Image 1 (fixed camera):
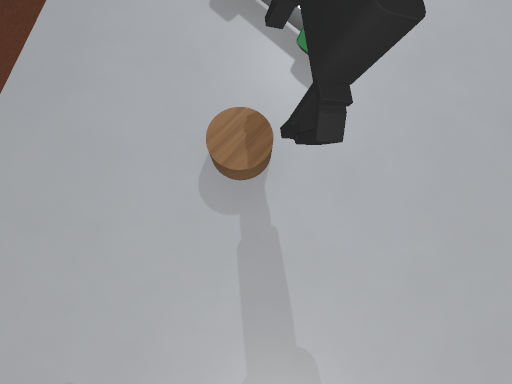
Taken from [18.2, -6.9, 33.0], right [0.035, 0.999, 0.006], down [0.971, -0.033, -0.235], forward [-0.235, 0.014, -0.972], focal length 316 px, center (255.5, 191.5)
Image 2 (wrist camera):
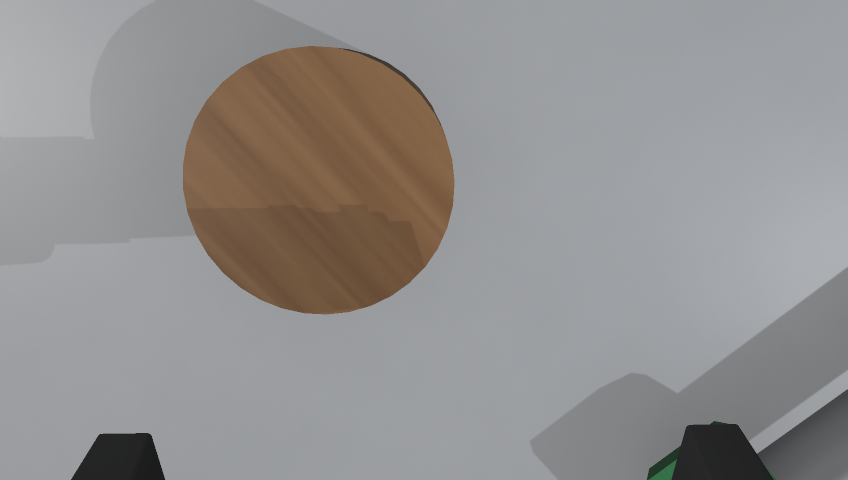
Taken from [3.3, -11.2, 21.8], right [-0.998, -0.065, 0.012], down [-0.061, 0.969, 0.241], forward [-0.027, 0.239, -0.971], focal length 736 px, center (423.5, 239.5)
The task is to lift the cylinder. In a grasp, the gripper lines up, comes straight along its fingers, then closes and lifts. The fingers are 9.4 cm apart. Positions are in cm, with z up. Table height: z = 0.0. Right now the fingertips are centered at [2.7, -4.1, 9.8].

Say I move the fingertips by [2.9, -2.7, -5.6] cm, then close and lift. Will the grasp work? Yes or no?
No
